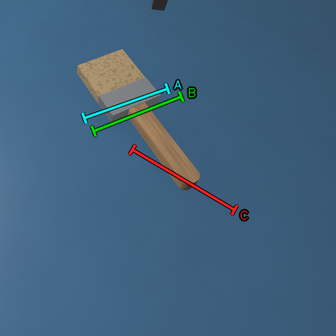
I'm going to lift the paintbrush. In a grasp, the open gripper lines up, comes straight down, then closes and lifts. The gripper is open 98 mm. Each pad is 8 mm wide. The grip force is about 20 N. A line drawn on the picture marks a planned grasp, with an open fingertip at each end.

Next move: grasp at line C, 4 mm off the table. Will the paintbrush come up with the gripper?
No
